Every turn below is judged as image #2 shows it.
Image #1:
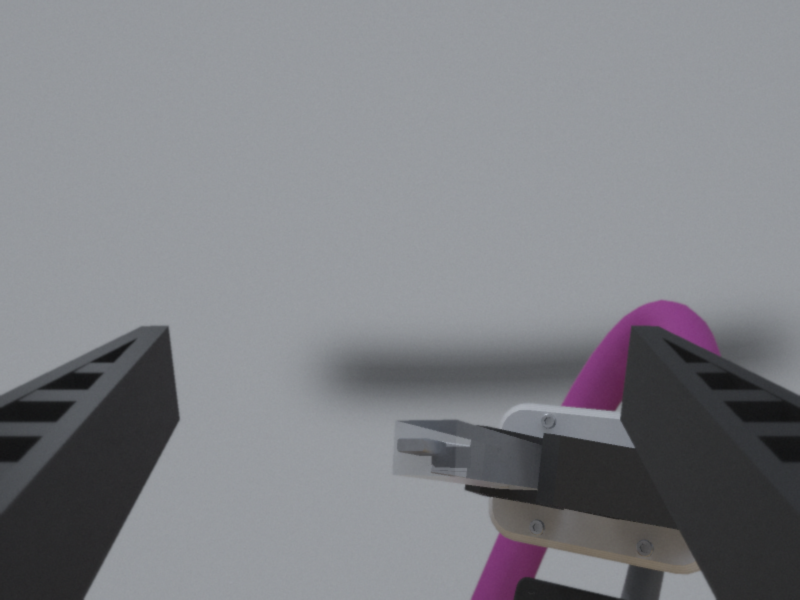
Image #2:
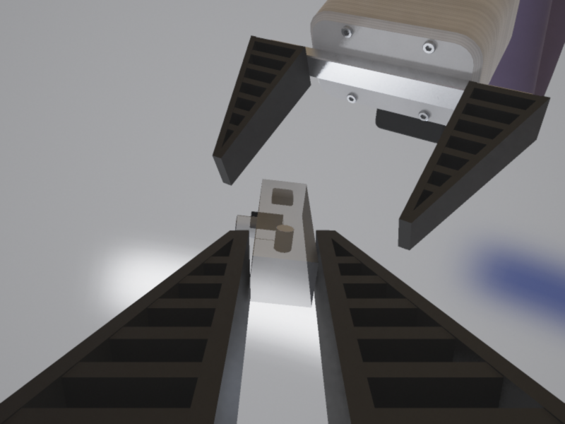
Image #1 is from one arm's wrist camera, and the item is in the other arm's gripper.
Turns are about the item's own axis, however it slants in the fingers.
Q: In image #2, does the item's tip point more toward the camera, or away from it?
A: away
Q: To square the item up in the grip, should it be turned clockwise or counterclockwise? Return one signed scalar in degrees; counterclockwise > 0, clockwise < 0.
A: 7
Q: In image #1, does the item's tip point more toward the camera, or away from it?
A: toward
